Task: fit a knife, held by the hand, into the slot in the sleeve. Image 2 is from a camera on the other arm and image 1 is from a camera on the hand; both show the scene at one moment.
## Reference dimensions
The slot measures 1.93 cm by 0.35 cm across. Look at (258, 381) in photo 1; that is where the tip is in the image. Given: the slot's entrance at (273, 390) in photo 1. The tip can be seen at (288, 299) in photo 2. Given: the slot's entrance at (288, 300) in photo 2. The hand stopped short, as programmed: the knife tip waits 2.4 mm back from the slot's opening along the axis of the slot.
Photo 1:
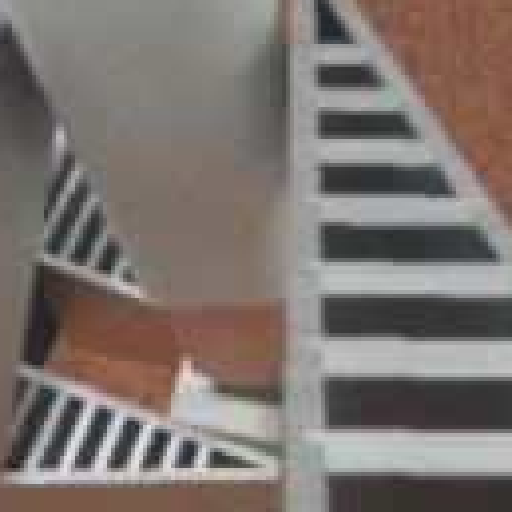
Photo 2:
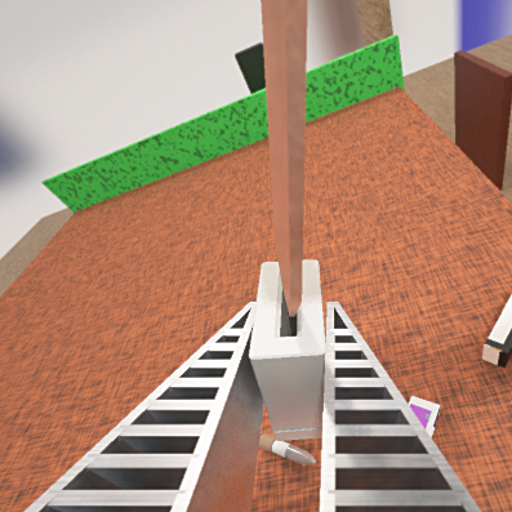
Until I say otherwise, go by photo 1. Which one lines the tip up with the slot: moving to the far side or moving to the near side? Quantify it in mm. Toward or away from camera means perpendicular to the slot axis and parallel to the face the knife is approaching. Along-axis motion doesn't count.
0.5 mm to the near side
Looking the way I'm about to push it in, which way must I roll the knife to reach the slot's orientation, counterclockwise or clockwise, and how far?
Clockwise, 11°.
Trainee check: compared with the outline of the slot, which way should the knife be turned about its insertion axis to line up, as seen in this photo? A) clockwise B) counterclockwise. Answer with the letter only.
A
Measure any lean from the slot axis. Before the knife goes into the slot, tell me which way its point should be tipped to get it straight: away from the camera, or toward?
Toward
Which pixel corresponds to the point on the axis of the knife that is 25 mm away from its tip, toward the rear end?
(242, 323)
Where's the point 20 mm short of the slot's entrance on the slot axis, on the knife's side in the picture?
(272, 335)
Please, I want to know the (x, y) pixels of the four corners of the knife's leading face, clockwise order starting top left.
(226, 378), (290, 378), (290, 384), (226, 385)
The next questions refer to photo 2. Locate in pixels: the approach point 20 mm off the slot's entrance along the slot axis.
(277, 215)
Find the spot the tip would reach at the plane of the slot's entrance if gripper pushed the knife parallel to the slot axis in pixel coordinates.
(289, 307)
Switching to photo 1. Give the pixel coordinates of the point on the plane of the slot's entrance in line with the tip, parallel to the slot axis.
(258, 387)
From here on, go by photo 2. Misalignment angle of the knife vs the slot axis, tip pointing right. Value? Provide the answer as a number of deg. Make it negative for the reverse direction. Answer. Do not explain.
-5
